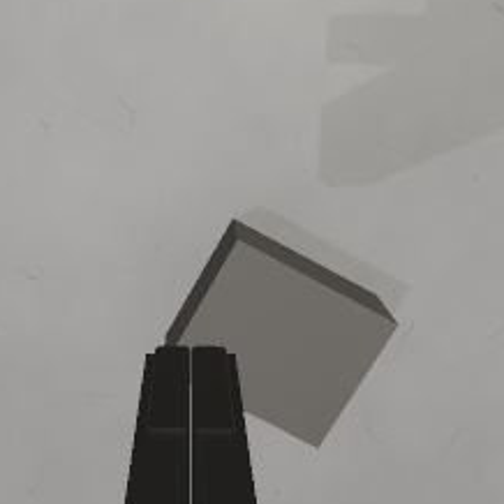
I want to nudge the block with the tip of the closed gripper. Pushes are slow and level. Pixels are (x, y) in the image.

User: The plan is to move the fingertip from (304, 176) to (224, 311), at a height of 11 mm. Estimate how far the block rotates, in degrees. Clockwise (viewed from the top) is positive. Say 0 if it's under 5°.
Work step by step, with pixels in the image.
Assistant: In the image, it goes mostly down.
The center of mass is at (274, 330). Projected to the push's height, it's at (273, 325).
The push's line passes left of the center of mass.
Pushing down, left of the center of mass, turns it counterclockwise.
Answer: -43
